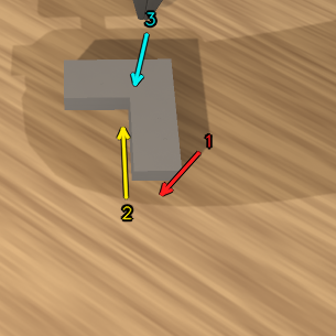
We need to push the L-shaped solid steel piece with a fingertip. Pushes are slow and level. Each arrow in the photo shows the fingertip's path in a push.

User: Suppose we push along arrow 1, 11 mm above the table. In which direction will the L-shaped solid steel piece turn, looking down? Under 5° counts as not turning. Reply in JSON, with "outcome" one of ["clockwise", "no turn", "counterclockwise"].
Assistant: {"outcome": "clockwise"}
